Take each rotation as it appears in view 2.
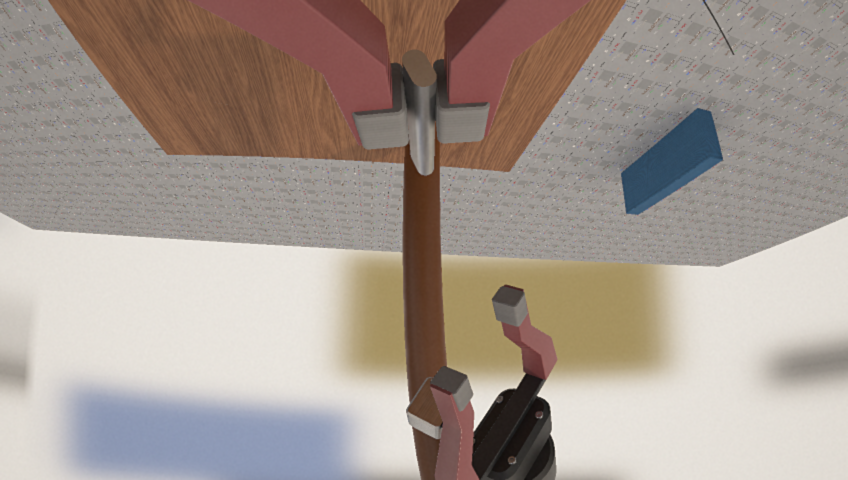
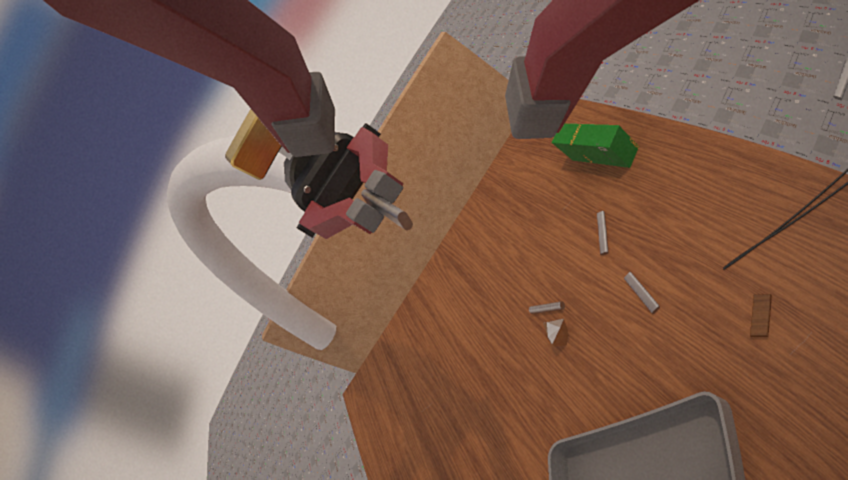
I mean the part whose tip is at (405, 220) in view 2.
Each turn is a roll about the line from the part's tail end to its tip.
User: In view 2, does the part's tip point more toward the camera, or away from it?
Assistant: Toward
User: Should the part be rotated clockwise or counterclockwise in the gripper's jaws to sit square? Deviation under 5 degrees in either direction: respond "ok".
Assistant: Counterclockwise
